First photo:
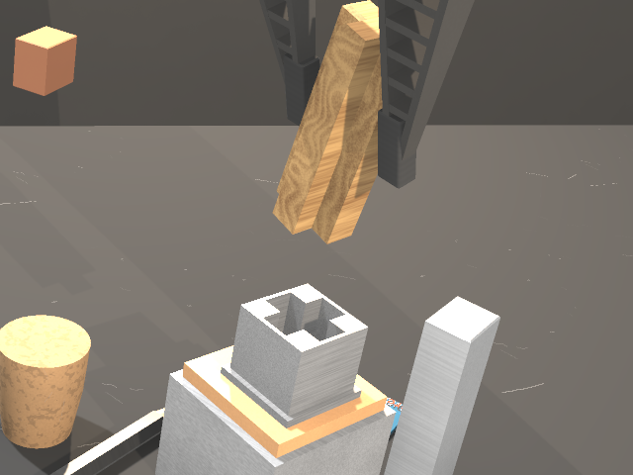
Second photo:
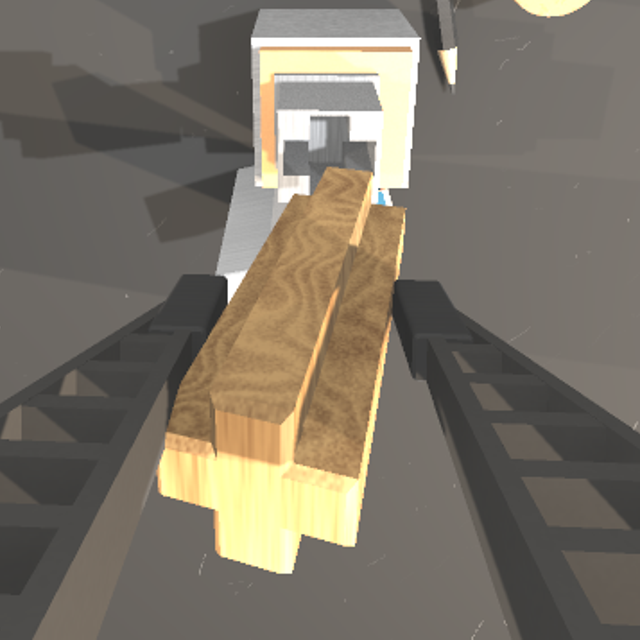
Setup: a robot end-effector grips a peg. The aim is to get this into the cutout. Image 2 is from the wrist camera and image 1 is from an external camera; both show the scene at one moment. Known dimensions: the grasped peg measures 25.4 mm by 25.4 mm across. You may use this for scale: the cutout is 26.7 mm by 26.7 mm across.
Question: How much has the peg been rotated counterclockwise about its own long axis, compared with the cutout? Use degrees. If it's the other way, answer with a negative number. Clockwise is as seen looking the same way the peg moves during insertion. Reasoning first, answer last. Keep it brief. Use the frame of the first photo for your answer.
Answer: Across its tip, its midline runs from [290, 192] to [335, 240]
Matched to the cutout, that would run from [290, 192] to [335, 240]
So it's rolled about 0°
Final answer: 0
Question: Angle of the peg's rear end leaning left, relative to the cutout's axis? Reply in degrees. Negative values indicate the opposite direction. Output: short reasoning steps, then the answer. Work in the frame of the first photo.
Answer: Tip at [312, 215]
50 mm back along its center line: [363, 85]
If it were straight, that would be at [343, 63]
The difference has a component of 23.7 px right
At about 3.52 px/mm, that's 23.7 / 3.52 = 6.7 mm
Its rear end leans asin(6.7 / 50) = 8° that way, so its tip points left
Final answer: -8
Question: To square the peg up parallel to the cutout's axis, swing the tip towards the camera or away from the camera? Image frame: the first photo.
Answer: towards
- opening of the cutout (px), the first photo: [304, 316]
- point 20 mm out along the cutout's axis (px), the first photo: [315, 263]
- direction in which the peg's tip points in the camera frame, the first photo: [-0.29, 0.71, 0.64]
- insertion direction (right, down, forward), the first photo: [-0.18, 0.87, 0.46]
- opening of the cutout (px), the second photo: [329, 158]
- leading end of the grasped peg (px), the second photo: [348, 218]
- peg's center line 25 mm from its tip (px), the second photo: [326, 279]
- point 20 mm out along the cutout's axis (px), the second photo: [332, 193]
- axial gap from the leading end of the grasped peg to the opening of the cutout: 36.2 mm
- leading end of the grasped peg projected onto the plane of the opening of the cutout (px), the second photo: [338, 149]
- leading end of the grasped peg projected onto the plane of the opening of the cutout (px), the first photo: [292, 314]
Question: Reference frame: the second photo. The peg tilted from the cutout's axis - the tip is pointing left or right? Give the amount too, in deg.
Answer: 13° right
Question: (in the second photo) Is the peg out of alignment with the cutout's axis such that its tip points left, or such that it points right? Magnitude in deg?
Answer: 13° right
